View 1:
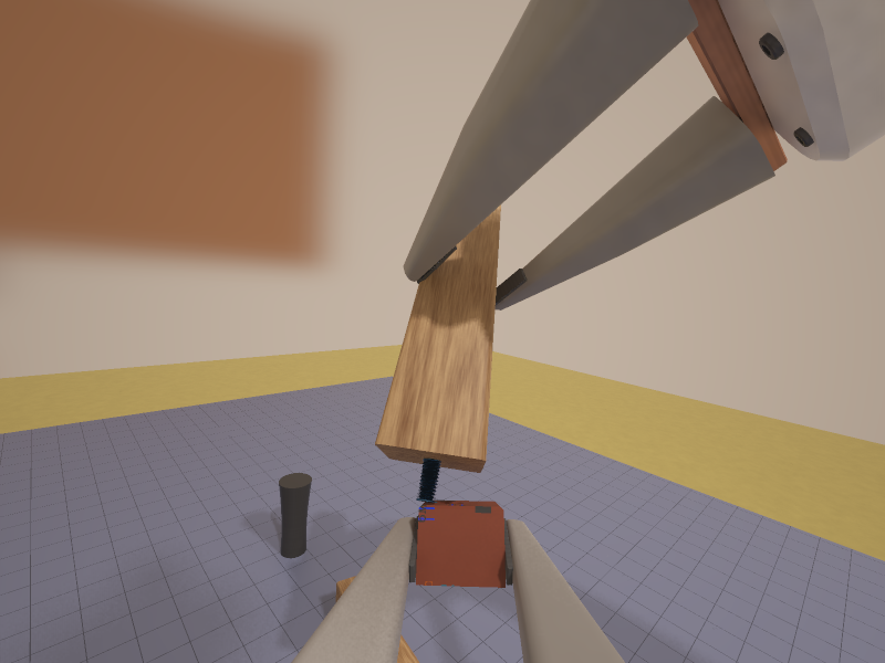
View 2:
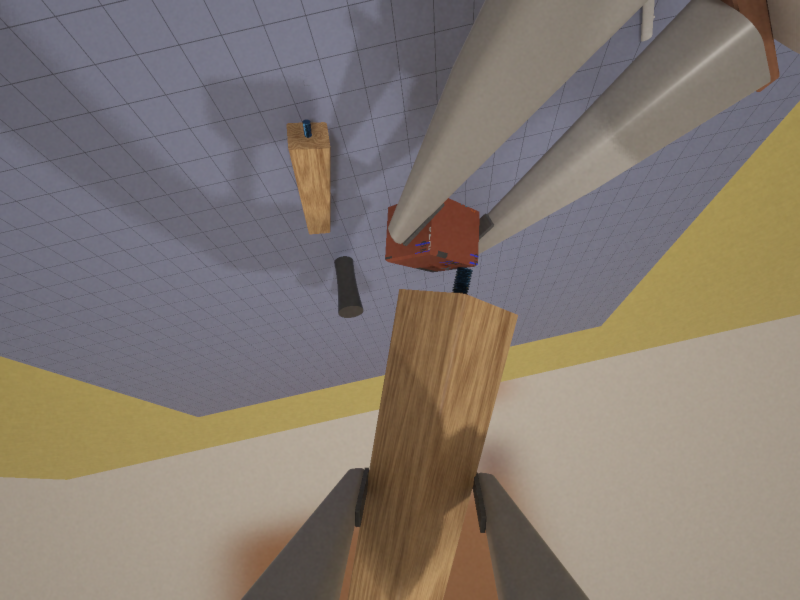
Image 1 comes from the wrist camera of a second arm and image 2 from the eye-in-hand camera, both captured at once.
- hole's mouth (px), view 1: x=450, y=502
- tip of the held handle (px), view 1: x=425, y=501
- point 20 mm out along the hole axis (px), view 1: x=451, y=436
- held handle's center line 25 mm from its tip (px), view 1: x=438, y=418
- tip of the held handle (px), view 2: x=464, y=269
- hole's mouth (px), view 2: x=437, y=266
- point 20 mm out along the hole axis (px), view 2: x=435, y=322
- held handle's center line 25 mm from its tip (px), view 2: x=450, y=338
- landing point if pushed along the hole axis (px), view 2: x=465, y=267
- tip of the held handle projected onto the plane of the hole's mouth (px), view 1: x=425, y=503

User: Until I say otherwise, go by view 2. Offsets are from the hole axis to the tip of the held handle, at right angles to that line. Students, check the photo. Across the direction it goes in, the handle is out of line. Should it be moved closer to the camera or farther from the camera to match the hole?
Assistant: Closer

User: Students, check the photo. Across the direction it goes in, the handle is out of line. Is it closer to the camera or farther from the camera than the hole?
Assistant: Farther

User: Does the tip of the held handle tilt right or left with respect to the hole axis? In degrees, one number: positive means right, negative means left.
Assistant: 9.9

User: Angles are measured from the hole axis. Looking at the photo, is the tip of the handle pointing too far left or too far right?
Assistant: It's pointing too far right.

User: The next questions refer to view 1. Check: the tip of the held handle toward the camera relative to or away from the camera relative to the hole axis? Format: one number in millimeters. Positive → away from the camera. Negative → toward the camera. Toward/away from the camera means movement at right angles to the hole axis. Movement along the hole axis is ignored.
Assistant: -6
